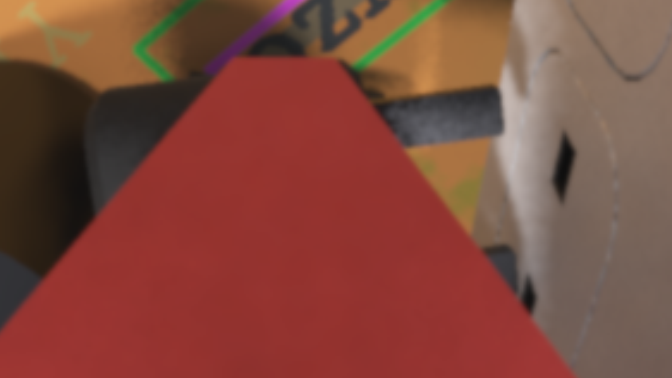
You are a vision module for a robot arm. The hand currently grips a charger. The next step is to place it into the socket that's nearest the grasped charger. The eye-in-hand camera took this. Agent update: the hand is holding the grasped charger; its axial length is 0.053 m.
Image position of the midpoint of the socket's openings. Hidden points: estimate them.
(544, 240)

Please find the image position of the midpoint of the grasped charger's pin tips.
(508, 190)

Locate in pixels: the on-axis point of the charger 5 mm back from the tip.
(471, 196)

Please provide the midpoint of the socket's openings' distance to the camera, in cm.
11.4 cm

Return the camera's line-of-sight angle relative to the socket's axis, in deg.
71°

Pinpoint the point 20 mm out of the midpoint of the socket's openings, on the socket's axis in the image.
(386, 240)

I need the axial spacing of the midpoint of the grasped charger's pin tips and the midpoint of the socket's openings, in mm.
3 mm

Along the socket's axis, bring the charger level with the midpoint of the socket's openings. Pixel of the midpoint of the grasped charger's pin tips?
(527, 190)

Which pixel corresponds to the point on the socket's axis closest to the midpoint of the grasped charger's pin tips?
(524, 241)

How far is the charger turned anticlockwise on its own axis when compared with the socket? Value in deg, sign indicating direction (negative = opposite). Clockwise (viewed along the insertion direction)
23

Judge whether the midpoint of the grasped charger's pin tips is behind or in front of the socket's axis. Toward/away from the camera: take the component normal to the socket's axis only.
behind

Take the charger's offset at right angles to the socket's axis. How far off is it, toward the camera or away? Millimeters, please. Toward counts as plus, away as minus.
-7 mm

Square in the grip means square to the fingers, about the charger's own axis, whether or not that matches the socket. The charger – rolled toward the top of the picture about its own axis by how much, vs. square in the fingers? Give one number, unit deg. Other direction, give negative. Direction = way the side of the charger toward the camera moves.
23

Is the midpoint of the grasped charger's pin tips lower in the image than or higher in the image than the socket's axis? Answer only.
higher

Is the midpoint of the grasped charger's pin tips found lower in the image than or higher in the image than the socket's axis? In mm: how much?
higher, 6 mm

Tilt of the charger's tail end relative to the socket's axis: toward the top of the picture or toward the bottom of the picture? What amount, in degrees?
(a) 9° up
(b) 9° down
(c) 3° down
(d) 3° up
b

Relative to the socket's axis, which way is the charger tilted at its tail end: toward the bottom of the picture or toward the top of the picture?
down

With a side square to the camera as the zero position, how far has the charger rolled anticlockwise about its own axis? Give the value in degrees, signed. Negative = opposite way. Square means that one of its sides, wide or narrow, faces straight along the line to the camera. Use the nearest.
-14

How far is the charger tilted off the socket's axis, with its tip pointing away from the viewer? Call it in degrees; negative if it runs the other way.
-7

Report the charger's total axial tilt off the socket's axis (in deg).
11°
